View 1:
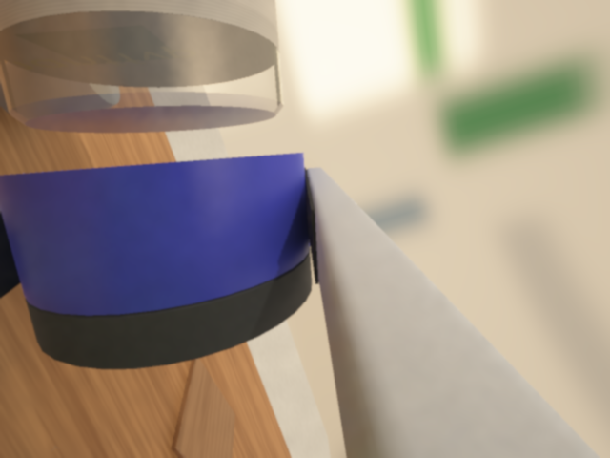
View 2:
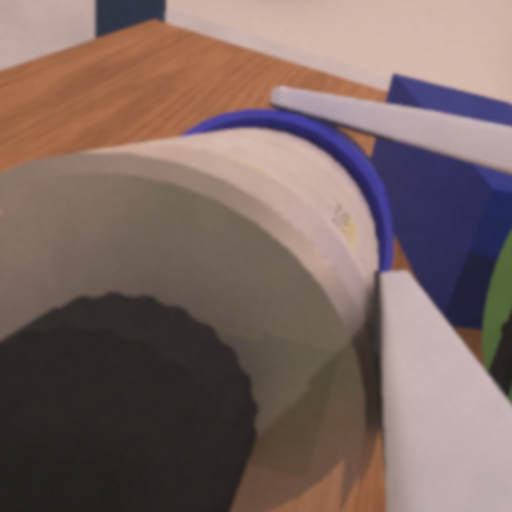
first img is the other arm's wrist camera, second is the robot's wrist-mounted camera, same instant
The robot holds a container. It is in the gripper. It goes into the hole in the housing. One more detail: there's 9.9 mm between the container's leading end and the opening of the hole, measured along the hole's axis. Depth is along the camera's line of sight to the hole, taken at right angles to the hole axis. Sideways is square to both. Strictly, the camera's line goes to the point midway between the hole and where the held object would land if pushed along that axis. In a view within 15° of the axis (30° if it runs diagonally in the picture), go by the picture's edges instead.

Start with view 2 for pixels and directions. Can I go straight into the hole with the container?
Yes. It's lined up and straight, so guide it straight in.
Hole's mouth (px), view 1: [169, 162]
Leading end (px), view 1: [165, 122]
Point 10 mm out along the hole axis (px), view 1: [163, 122]
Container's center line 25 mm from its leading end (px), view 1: [148, 12]
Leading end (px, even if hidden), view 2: [261, 250]
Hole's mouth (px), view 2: [266, 245]
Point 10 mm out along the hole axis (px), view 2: [260, 252]
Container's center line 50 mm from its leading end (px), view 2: [216, 306]
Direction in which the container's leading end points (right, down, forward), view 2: [-0.02, -0.37, 0.93]
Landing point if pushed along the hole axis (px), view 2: [267, 243]
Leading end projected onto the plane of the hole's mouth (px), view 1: [171, 162]
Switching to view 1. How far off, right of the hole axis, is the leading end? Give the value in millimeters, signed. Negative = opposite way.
0.5
